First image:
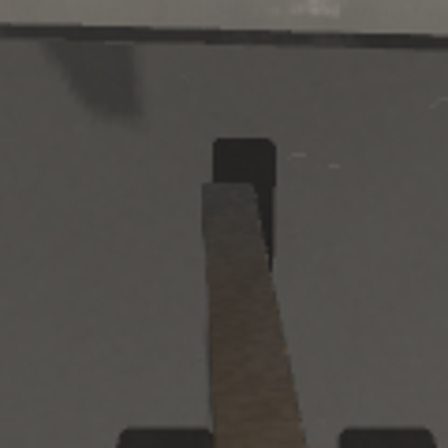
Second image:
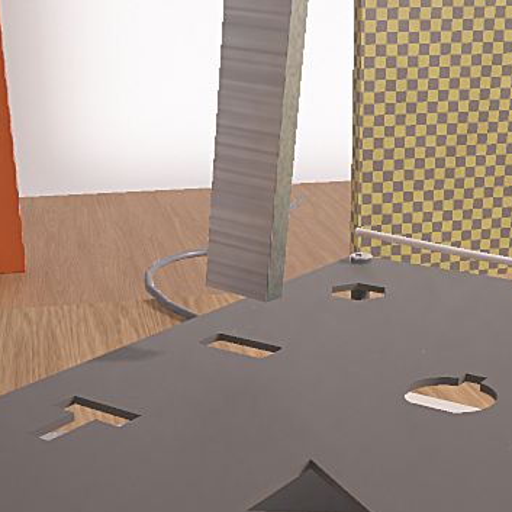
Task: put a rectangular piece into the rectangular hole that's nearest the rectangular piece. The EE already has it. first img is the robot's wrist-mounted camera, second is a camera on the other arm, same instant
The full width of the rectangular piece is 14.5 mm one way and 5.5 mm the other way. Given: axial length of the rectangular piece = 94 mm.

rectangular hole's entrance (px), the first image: (242, 207)
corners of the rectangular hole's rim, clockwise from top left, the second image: (195, 342), (218, 332), (284, 347), (261, 358)
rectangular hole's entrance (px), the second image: (239, 345)
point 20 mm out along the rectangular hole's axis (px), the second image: (237, 247)
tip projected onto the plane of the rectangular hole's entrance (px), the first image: (231, 226)
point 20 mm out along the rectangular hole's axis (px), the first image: (237, 244)
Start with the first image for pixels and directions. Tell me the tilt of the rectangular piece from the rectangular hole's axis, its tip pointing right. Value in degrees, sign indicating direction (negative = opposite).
-3.8
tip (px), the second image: (243, 291)
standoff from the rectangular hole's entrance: 11.8 mm
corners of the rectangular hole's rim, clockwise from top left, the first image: (212, 136), (276, 138), (272, 277), (209, 275)
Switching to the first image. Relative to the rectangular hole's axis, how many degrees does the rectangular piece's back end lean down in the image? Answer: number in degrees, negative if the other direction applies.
4.2
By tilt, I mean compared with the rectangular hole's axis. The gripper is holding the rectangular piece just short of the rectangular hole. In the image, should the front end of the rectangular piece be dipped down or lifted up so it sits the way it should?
down
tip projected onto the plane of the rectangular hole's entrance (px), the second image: (244, 349)
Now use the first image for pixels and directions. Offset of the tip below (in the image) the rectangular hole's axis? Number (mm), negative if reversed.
2.2
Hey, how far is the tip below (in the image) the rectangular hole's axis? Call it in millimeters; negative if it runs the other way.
2.2
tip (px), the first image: (227, 247)
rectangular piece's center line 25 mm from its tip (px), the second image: (253, 161)
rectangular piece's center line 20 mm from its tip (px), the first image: (234, 309)
